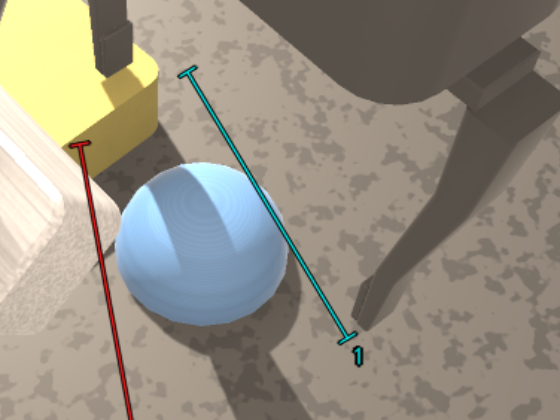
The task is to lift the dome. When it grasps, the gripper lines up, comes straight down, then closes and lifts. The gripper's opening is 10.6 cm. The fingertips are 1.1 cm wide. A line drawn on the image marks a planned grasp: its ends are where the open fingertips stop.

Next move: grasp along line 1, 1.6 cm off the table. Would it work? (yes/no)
no
